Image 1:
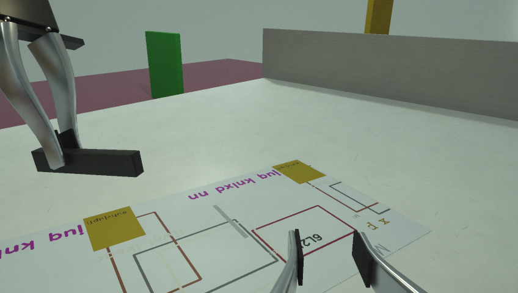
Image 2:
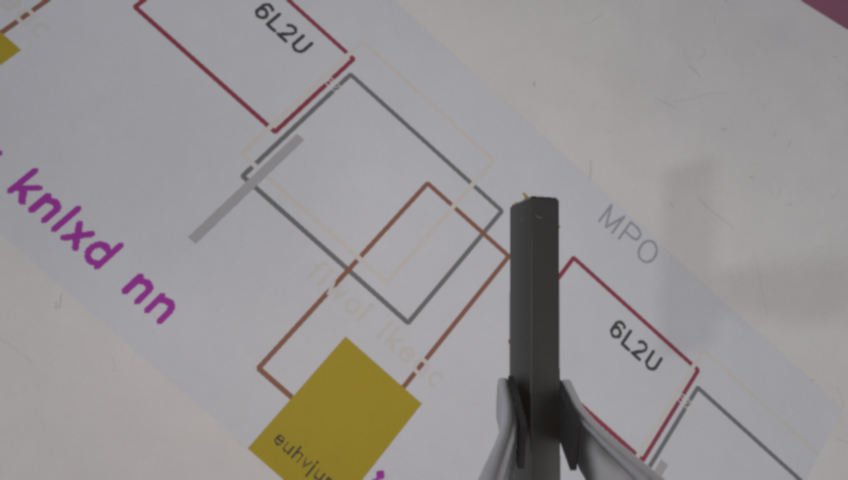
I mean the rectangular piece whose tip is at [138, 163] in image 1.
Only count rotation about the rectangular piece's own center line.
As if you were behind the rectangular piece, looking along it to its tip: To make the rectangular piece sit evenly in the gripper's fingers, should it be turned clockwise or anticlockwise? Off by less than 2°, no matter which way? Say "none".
Anticlockwise
